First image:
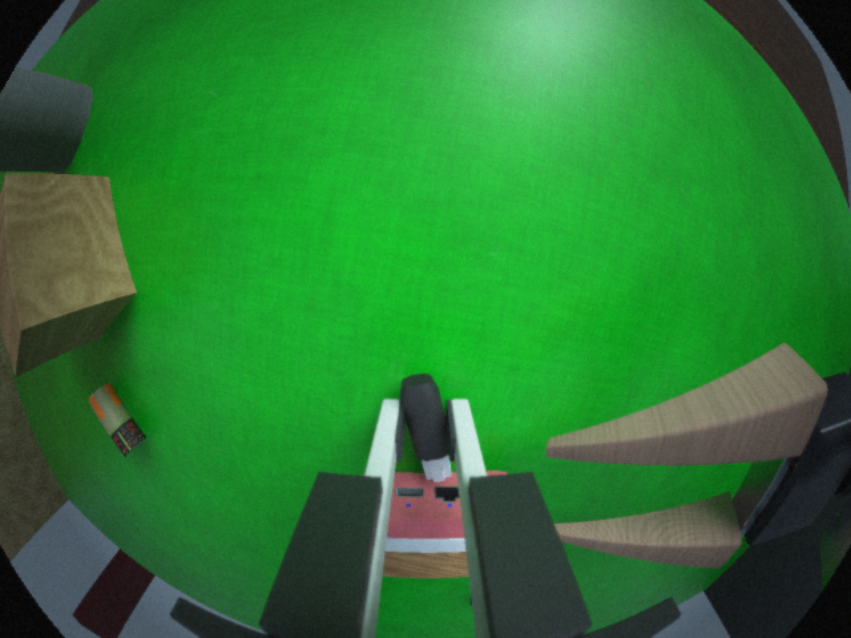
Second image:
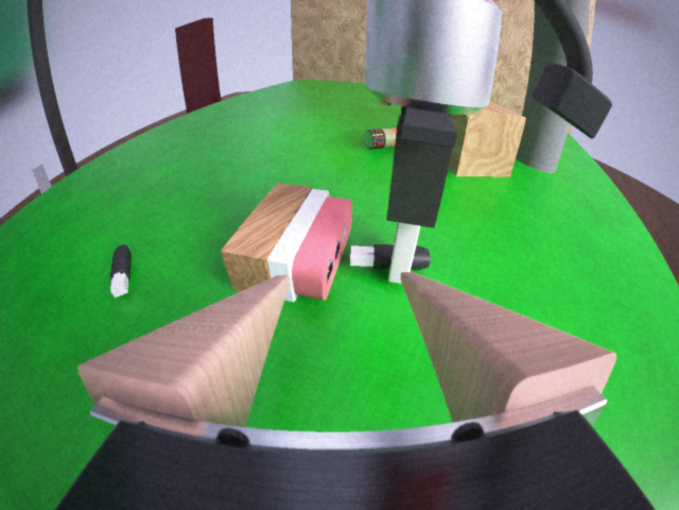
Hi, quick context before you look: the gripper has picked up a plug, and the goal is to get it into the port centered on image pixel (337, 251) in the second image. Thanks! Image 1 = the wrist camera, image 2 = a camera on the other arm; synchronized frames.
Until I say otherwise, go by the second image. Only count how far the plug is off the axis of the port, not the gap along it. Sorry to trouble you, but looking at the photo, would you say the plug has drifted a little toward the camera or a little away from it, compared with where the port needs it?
away

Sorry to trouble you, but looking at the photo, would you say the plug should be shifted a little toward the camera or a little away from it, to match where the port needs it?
toward

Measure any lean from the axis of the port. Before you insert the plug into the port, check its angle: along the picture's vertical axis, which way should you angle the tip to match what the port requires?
Up

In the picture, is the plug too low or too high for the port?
It's too low in the picture.

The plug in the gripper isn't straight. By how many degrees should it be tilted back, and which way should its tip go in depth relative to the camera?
8.3°, tip away from the camera

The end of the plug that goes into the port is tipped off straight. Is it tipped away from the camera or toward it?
toward

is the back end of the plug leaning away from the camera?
yes
